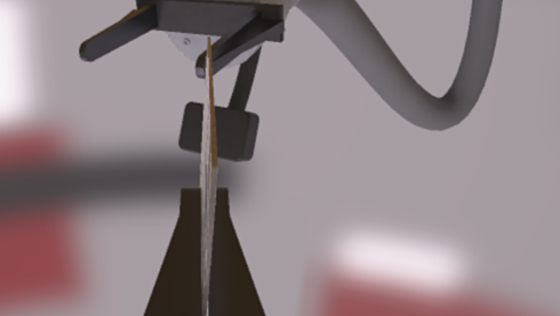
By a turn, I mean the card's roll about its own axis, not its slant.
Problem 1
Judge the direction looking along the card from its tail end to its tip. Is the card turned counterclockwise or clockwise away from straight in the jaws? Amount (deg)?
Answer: Clockwise, 3 deg
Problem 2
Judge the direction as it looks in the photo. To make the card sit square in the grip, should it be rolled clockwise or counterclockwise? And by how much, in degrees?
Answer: Counterclockwise, 3 deg
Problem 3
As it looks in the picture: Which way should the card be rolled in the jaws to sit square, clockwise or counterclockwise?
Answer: Counterclockwise
